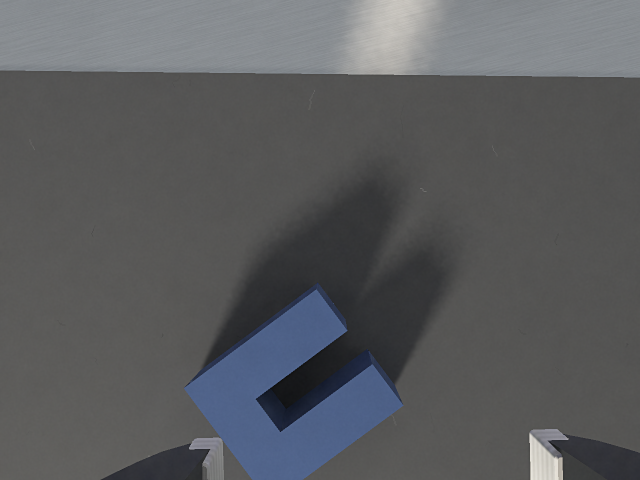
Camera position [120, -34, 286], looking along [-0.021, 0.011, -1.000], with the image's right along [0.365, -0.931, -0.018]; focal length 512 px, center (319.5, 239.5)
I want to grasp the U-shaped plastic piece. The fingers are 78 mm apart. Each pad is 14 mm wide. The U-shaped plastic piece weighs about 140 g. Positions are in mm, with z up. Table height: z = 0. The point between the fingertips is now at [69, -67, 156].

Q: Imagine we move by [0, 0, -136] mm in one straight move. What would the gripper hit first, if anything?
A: The U-shaped plastic piece

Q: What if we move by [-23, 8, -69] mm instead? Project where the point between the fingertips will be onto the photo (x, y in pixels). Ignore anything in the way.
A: [320, 431]

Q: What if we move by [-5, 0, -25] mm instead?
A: [363, 441]
